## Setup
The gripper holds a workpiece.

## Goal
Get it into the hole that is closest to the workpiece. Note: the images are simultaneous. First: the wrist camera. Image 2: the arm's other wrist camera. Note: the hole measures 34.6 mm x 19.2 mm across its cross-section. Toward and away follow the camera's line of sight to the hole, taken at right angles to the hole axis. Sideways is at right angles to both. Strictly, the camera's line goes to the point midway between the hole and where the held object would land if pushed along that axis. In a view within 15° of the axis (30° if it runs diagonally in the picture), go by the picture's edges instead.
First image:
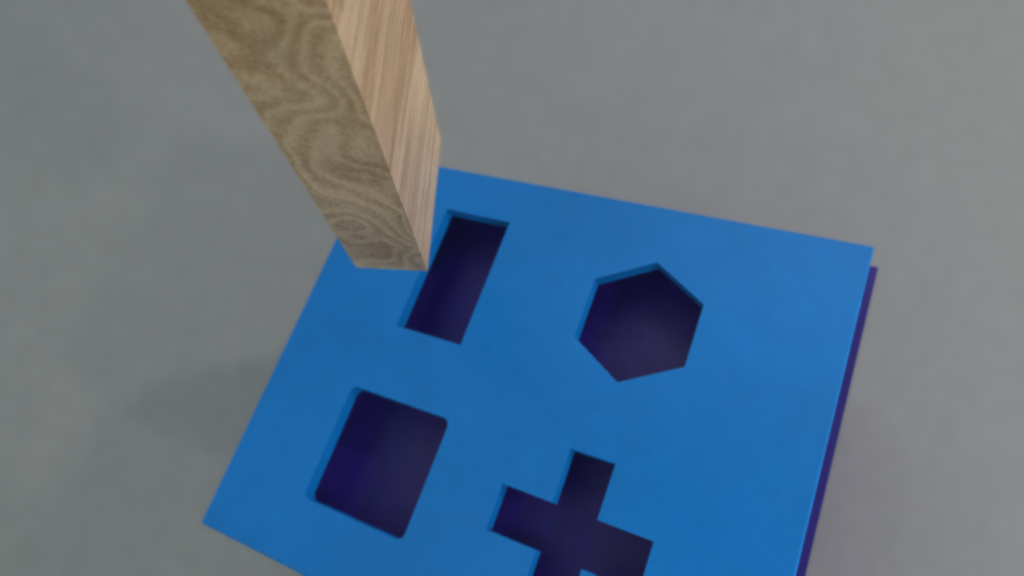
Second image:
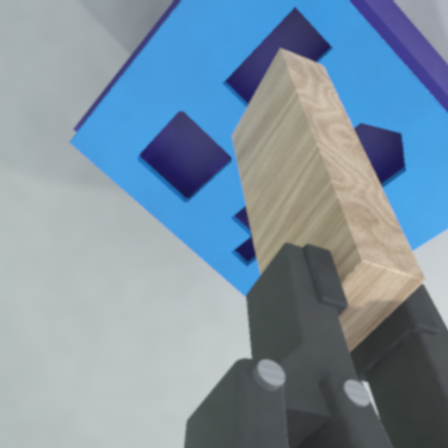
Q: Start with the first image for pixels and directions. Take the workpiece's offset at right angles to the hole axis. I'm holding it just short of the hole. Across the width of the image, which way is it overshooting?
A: To the right.
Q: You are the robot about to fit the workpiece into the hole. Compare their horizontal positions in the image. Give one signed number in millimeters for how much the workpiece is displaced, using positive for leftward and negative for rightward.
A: -2.0 mm
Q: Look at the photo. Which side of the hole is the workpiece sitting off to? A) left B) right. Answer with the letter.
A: B
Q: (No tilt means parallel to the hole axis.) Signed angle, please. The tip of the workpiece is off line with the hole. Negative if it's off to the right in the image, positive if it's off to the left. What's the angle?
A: 10°
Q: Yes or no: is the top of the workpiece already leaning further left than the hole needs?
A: no
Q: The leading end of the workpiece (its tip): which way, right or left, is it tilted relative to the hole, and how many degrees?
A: Left, 10°
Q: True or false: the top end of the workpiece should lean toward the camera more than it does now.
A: False
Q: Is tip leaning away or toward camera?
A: away
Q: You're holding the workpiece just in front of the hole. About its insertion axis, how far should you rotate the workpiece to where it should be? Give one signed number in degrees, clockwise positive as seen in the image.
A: +17°
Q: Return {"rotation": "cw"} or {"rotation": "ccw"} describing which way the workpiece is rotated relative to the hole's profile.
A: {"rotation": "ccw"}
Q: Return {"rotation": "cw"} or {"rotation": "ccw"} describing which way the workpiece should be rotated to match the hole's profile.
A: {"rotation": "cw"}
